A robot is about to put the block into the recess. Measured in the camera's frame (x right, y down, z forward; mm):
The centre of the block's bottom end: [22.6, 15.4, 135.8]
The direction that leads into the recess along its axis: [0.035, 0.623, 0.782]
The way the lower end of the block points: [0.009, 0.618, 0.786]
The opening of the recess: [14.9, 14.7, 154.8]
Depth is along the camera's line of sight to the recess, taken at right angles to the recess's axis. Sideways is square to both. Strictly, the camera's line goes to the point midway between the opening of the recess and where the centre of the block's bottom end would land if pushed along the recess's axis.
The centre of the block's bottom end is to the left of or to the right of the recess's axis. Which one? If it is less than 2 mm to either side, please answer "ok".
Right
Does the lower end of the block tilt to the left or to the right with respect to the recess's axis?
Left
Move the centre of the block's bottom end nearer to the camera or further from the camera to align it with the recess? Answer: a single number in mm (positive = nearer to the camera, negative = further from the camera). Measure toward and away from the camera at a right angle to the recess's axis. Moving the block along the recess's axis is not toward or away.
-11
